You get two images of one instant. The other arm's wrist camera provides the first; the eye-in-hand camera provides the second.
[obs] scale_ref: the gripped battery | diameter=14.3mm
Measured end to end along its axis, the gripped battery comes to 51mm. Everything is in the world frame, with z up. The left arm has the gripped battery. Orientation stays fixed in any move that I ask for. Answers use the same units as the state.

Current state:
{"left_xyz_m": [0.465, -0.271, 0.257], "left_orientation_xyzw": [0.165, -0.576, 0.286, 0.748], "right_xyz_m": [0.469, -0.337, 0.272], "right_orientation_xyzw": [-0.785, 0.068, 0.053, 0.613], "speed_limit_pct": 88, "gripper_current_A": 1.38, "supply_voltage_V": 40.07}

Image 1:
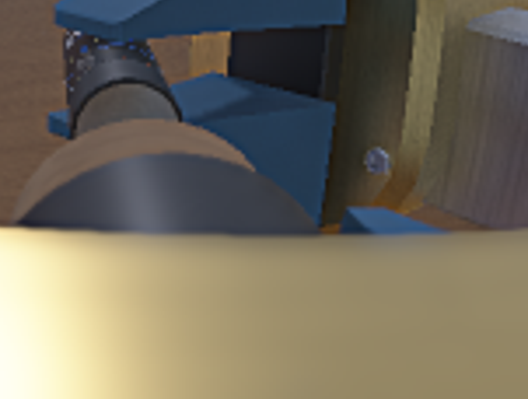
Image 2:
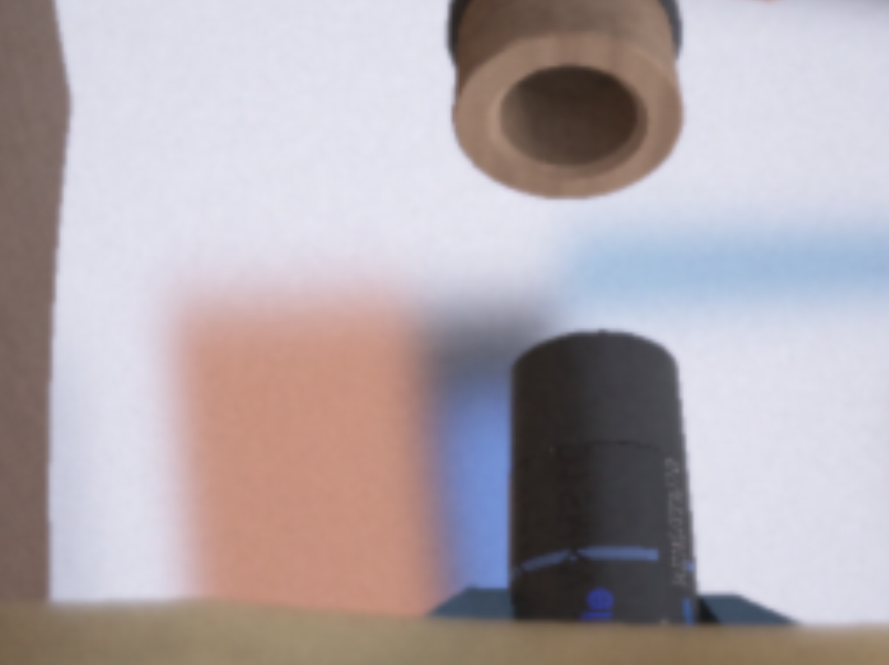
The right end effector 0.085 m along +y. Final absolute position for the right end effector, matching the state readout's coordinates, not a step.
[0.469, -0.252, 0.272]
